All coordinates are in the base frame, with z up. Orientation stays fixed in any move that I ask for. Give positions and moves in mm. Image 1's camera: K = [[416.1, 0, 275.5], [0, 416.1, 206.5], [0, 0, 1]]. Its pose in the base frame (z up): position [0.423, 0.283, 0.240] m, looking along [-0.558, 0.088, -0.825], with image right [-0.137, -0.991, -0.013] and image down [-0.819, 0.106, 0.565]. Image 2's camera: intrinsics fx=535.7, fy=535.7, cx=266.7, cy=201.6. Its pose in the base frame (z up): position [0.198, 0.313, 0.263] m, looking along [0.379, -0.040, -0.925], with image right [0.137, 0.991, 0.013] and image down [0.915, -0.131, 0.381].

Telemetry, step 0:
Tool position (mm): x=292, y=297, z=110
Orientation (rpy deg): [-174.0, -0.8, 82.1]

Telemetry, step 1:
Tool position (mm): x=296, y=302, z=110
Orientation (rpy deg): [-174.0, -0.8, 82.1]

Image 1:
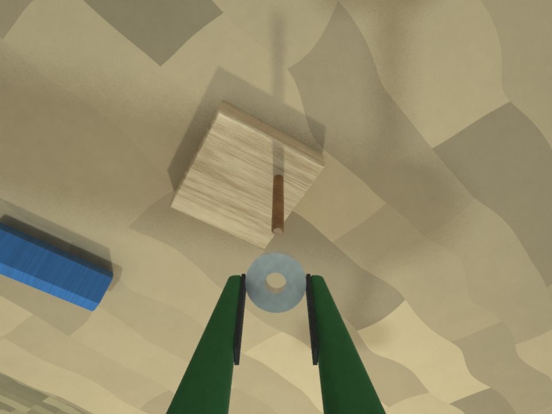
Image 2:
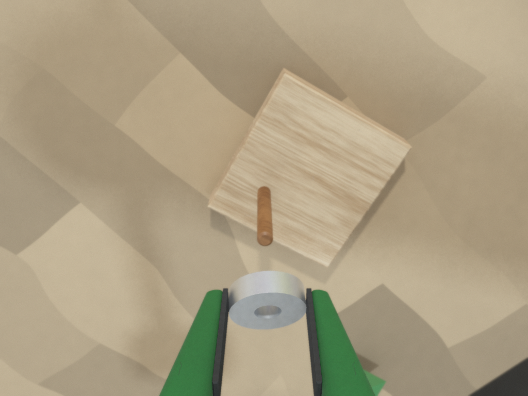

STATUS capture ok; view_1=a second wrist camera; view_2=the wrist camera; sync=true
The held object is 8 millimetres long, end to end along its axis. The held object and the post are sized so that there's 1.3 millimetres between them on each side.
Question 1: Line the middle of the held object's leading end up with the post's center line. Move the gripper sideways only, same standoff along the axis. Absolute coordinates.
x=295, y=302, z=110
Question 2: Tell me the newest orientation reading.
[-174.0, -0.8, 82.1]
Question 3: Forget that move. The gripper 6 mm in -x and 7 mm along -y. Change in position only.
x=-6, y=-7, z=0
